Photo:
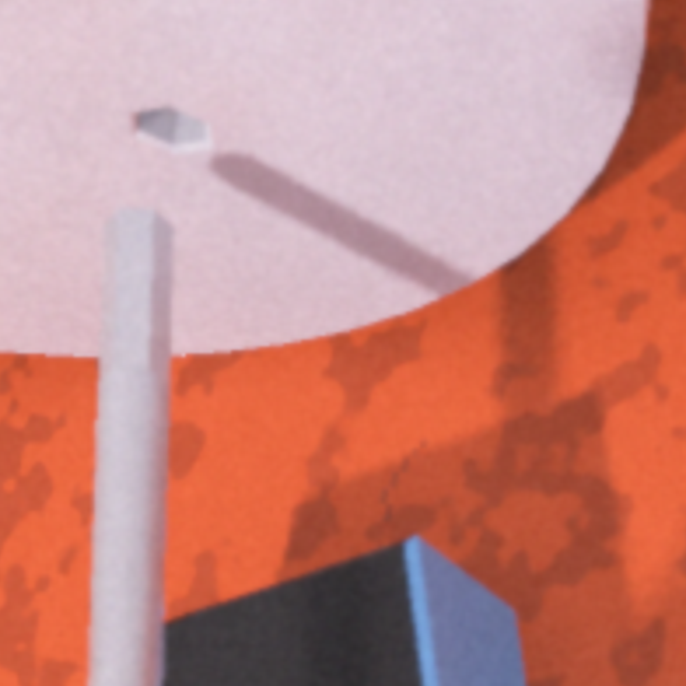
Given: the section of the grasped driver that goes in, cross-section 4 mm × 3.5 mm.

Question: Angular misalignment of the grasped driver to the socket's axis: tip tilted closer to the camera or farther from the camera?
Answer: farther

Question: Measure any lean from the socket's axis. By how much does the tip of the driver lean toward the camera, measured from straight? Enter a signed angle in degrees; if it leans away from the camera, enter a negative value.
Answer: -6.4°

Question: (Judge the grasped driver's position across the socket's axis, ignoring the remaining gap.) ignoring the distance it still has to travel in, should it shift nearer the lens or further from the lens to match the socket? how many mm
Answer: further from the lens, 1.5 mm

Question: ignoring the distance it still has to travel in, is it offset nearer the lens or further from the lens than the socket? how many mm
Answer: nearer the lens, 1.5 mm

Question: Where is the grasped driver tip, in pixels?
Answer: (139,222)

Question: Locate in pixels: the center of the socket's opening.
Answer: (170,130)

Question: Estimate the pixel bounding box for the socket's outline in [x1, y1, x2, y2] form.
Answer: [135, 110, 206, 150]

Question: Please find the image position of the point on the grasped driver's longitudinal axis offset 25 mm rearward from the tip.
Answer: (126,641)

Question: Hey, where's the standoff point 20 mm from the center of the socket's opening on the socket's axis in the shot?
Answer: (125,464)

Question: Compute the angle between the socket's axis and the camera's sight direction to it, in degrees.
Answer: 62.8 degrees

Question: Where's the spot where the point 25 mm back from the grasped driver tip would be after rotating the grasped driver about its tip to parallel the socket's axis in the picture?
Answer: (80,650)

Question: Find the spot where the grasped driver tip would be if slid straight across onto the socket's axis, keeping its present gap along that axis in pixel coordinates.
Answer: (156,237)

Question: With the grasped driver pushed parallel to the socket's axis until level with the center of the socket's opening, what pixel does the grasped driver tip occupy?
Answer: (154,114)

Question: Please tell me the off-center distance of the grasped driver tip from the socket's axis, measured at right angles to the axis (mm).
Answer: 1.8 mm

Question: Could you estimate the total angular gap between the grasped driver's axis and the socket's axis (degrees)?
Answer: 8.4 degrees
